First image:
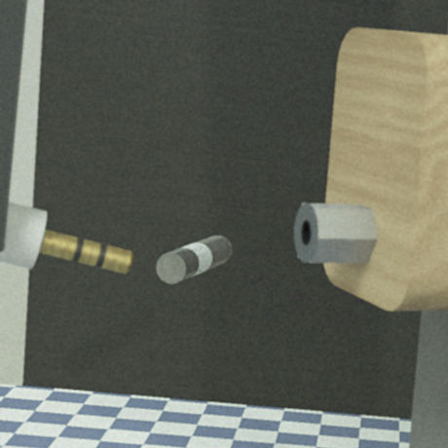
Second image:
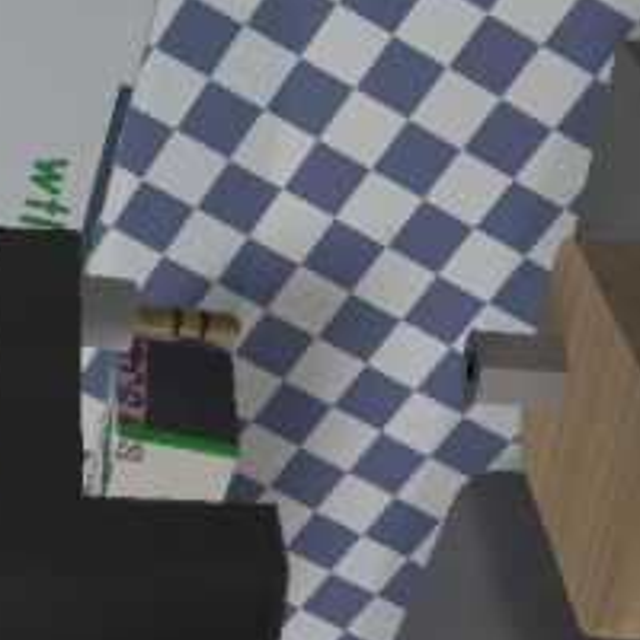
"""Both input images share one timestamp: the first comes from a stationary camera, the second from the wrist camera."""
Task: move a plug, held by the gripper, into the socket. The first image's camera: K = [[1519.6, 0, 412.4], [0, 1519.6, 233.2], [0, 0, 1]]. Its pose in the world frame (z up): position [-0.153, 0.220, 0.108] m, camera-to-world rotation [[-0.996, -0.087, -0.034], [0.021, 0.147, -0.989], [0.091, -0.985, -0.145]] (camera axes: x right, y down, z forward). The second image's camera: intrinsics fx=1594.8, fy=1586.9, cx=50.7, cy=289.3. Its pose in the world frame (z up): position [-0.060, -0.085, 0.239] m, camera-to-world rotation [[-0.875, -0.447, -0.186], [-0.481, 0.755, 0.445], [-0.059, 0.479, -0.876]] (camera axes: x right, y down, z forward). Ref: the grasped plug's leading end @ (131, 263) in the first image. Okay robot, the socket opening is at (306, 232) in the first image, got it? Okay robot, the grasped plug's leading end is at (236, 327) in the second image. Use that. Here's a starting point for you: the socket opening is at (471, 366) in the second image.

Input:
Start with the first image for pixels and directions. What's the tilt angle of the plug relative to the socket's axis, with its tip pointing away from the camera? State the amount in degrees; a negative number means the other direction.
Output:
-8
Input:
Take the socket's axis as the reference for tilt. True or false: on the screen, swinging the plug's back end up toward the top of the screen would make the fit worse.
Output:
True
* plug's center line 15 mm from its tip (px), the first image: (31, 238)
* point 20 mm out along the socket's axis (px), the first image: (185, 231)
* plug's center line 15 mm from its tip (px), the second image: (120, 314)
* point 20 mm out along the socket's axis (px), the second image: (305, 354)
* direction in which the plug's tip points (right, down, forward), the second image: [0.96, 0.11, 0.24]
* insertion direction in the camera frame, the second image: [1.00, 0.07, -0.03]
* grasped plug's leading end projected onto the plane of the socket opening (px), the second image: (464, 343)
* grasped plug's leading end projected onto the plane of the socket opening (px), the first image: (303, 263)
